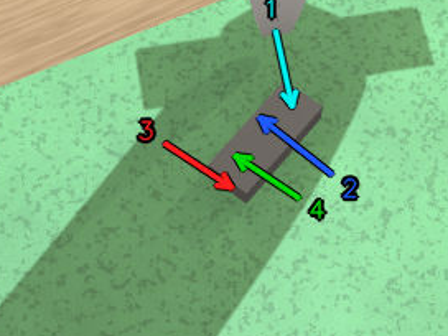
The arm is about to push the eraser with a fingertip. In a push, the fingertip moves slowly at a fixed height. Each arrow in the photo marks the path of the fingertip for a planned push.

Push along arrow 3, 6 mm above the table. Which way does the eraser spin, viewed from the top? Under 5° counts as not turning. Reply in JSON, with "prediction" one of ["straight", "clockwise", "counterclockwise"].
{"prediction": "counterclockwise"}
